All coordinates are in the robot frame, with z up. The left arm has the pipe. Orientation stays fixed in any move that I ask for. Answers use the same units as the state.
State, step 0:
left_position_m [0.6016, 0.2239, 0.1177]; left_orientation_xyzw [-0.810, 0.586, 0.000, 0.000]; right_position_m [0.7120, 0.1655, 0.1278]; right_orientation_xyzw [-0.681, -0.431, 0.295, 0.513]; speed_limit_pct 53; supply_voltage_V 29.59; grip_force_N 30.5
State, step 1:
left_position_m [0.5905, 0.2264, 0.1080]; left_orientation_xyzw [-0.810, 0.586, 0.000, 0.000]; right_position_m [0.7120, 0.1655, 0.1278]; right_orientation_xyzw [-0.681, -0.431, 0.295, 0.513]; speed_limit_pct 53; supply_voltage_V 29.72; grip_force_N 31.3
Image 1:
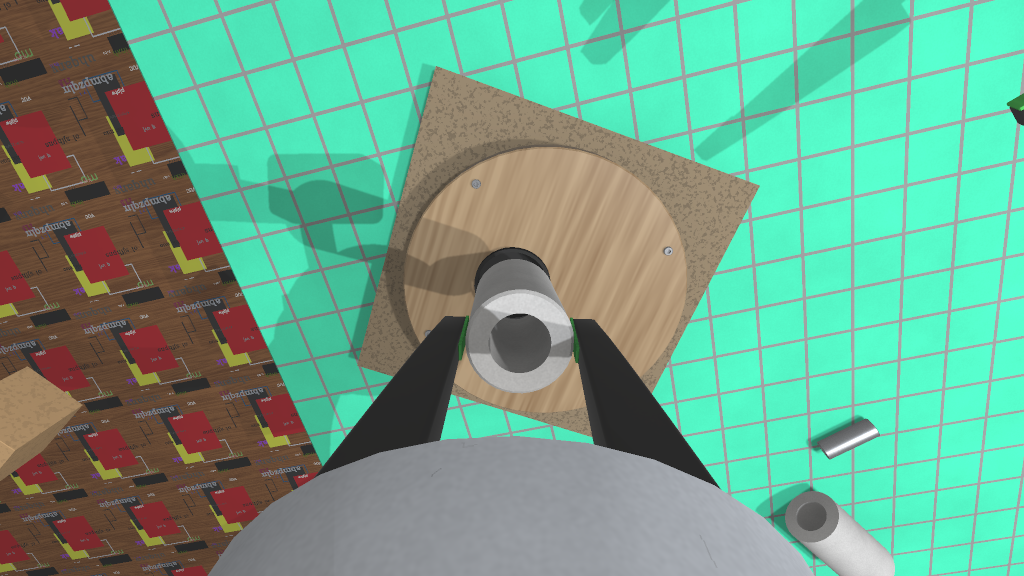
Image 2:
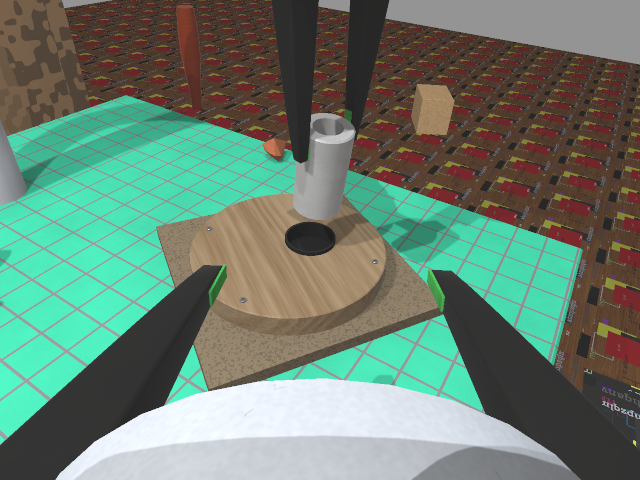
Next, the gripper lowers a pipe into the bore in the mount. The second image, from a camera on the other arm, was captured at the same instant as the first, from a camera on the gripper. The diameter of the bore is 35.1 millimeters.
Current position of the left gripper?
[0.5905, 0.2264, 0.1080]
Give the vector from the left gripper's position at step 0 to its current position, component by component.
[-0.0111, 0.0025, -0.0097]
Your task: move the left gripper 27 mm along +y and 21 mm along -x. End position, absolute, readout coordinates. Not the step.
[0.5695, 0.2534, 0.1080]
